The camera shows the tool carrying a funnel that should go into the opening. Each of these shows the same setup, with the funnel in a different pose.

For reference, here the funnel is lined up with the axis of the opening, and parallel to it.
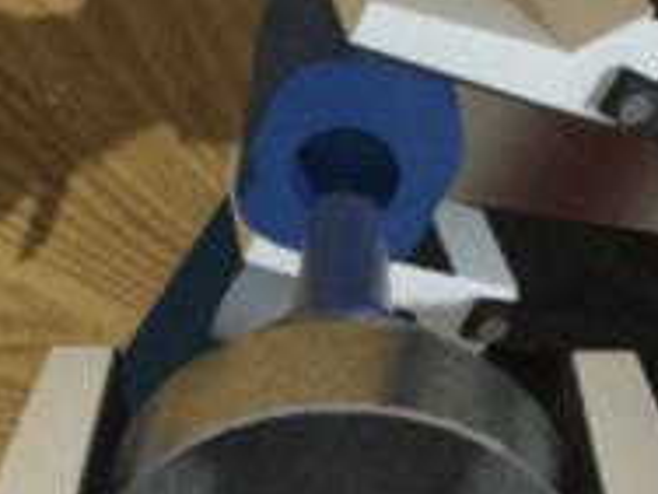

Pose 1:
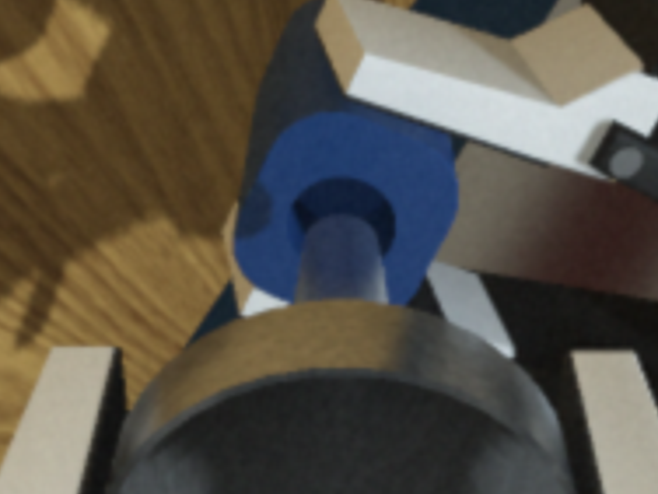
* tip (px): (341, 248)

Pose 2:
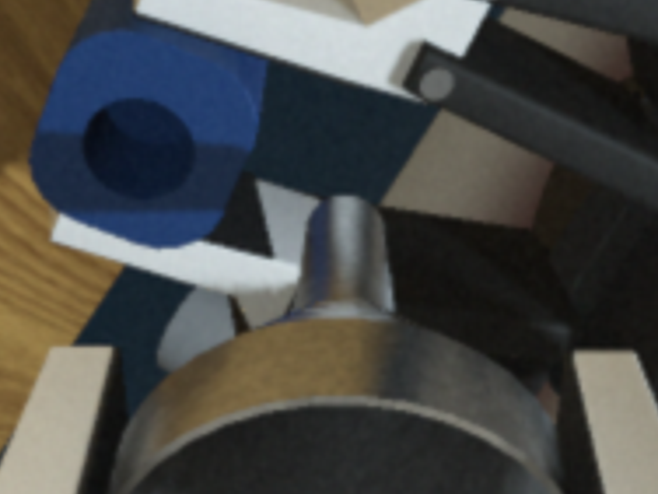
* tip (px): (344, 228)

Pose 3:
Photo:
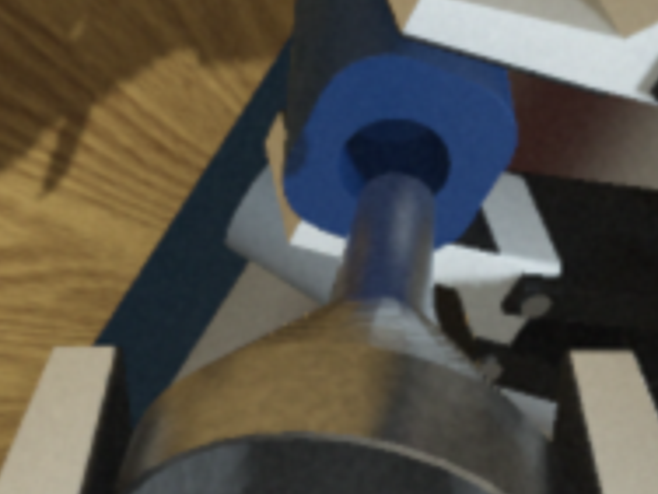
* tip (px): (396, 206)
